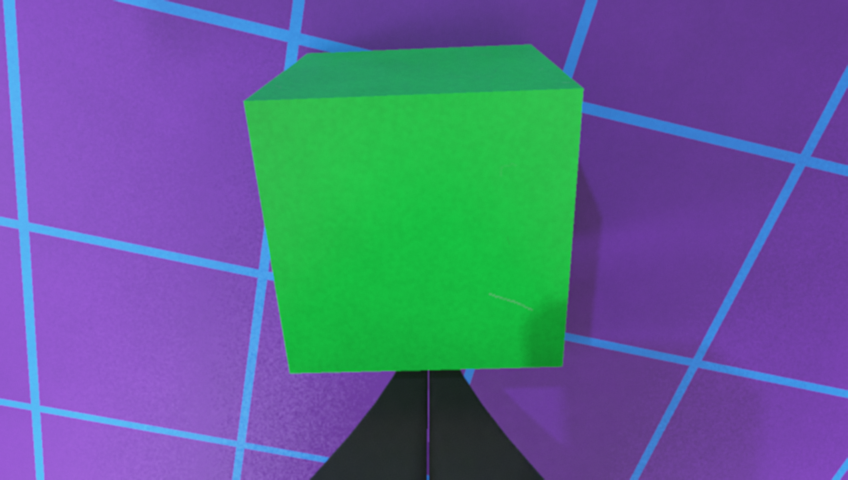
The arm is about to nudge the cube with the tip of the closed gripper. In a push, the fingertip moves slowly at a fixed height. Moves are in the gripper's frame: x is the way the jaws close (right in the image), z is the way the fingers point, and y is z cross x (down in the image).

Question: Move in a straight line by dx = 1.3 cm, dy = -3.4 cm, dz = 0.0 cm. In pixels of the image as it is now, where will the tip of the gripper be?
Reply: [503, 198]

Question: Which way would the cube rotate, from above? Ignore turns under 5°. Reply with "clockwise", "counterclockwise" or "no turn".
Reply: counterclockwise
